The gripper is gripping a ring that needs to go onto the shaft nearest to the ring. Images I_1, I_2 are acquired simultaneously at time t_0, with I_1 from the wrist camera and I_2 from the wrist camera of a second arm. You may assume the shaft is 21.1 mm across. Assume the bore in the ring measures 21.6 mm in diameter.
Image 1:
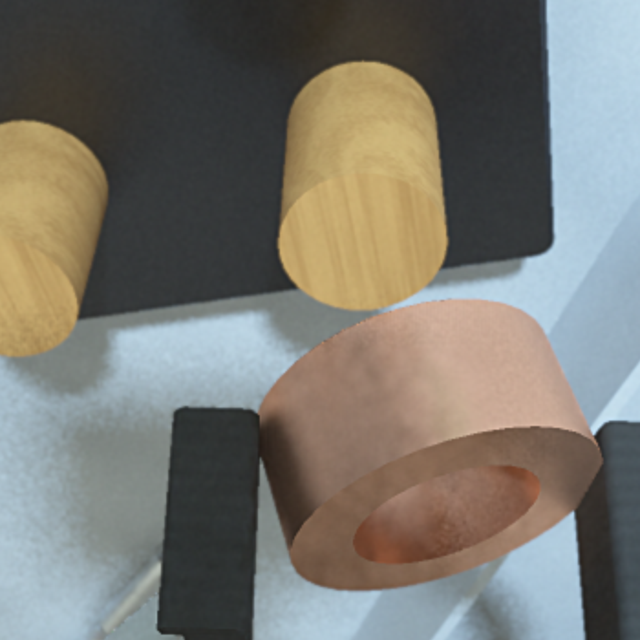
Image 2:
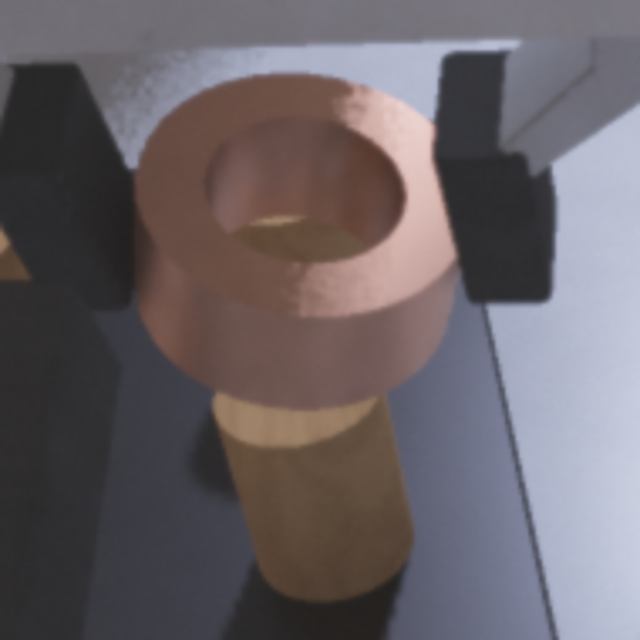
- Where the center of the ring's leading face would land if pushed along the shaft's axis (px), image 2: (328, 421)
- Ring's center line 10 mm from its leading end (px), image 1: (428, 468)
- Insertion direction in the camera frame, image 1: [0.04, -0.74, 0.67]
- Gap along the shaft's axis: 20.5 mm
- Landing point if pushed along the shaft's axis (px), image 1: (396, 285)
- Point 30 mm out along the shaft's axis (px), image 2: (247, 189)
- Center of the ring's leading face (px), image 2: (296, 286)
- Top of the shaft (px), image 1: (362, 245)
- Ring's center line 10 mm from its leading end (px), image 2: (302, 228)
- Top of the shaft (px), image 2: (298, 390)
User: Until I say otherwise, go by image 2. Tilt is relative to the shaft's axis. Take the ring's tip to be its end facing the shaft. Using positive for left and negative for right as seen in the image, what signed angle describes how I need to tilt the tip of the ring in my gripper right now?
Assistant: -12°
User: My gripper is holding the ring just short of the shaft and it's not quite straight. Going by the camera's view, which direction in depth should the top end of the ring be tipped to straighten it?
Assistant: Away from the camera
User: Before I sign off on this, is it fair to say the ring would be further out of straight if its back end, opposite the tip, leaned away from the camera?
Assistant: No
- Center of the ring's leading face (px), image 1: (401, 396)
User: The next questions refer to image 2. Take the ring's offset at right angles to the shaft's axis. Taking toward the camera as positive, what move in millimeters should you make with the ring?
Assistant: -7.4 mm
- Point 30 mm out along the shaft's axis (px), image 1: (364, 416)
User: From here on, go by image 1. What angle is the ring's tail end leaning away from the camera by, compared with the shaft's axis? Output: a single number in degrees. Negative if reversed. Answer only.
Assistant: +14
